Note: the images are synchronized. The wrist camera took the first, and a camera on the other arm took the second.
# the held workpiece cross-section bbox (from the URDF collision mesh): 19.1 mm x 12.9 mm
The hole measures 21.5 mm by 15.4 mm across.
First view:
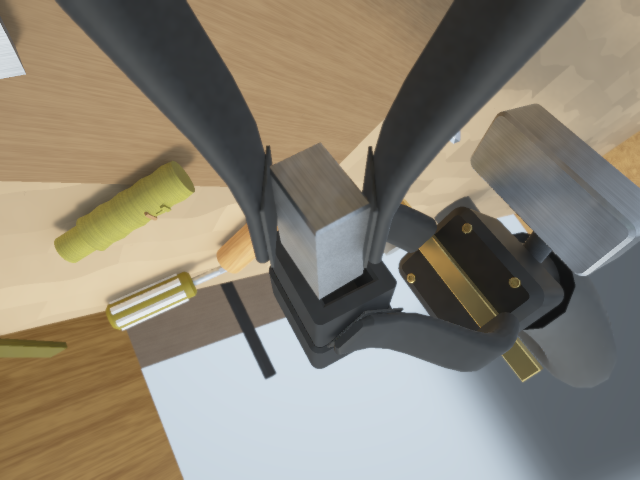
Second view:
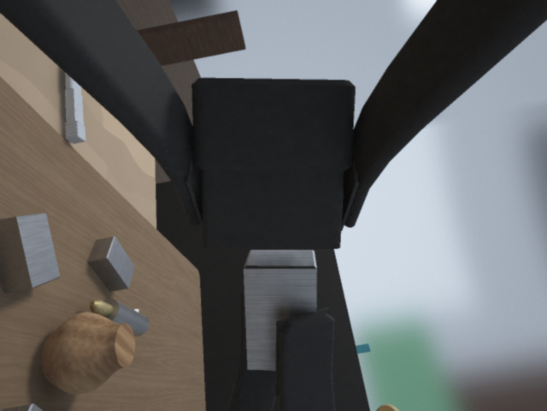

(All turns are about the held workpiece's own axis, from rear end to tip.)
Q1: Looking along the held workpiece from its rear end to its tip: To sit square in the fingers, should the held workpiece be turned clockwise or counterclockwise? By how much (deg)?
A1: Clockwise, 32°
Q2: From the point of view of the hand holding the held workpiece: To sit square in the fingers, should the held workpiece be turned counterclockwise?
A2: No
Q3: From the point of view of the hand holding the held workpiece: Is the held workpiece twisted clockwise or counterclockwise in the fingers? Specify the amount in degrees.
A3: Counterclockwise, 32°
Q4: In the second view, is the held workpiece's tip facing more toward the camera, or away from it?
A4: Toward
